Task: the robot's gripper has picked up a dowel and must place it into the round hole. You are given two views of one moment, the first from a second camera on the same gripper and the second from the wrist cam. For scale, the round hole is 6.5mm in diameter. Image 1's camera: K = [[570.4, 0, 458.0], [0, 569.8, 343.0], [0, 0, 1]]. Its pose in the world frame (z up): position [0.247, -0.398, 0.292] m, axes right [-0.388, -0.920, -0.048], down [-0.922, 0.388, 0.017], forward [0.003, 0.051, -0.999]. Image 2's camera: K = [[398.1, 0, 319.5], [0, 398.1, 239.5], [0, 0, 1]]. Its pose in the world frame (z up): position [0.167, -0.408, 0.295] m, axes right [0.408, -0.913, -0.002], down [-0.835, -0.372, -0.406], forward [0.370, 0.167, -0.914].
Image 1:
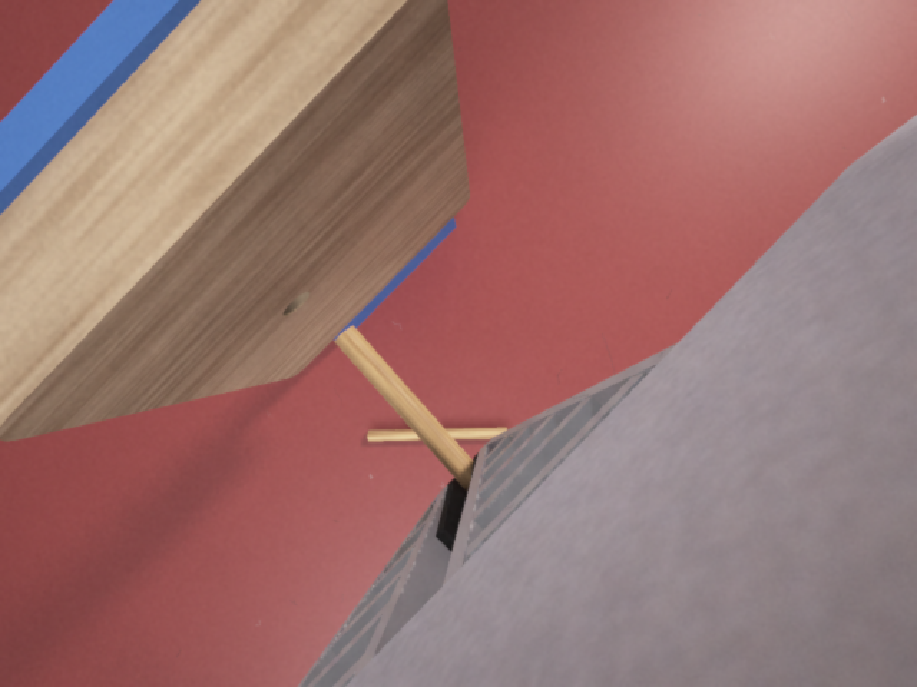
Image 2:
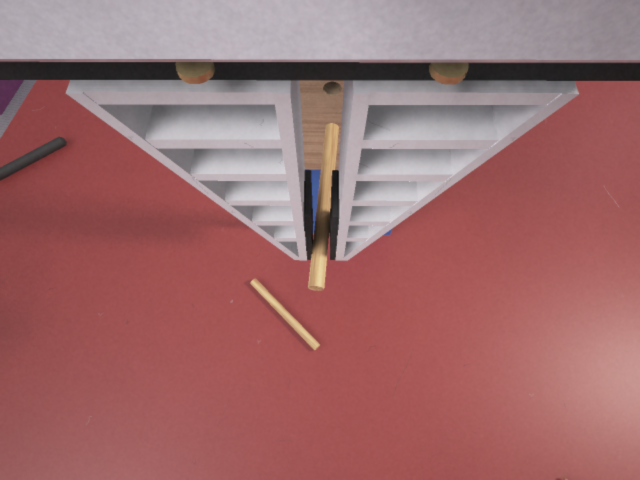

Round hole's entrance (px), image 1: (296, 304)
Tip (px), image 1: (344, 334)
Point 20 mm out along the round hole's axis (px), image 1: (373, 381)
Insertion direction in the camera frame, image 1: [-0.71, -0.71, 0.02]
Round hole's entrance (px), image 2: (332, 88)
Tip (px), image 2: (332, 127)
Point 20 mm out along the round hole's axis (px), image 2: (330, 134)
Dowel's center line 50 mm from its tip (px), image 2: (319, 252)
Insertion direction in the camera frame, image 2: [0.03, -0.91, 0.41]
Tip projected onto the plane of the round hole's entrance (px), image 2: (332, 110)
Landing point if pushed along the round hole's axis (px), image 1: (315, 305)
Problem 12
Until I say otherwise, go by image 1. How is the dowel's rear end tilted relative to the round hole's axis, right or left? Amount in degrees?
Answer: Left, 3°
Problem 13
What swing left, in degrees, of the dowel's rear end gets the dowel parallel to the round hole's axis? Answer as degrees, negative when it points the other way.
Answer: -3
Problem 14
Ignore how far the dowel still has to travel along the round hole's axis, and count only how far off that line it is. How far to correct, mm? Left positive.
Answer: 2.4 mm
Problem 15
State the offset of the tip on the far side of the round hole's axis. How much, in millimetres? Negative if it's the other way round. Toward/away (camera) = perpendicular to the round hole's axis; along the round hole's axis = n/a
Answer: 10.7
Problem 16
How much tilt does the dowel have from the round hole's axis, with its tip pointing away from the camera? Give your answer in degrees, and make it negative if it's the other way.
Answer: -1
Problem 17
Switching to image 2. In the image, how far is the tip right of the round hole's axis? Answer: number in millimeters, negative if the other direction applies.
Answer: 0.3
